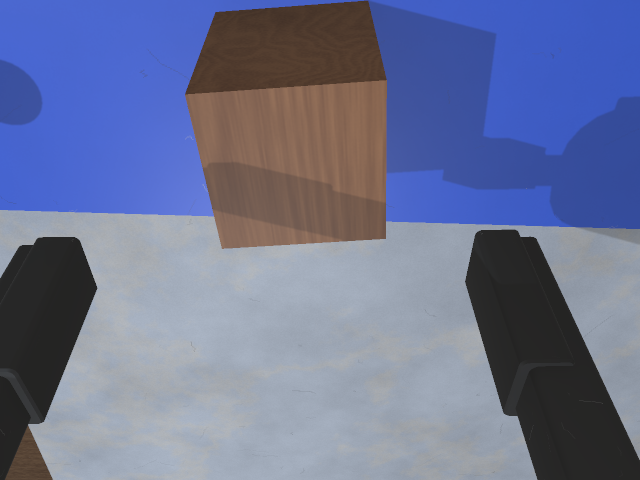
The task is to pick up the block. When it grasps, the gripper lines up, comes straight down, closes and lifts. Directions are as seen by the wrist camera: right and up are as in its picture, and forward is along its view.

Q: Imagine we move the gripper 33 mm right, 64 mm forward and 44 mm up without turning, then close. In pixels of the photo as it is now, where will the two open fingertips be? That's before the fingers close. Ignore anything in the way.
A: (252, 135) and (515, 131)

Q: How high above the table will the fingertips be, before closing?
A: 41 mm

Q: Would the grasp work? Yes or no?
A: No
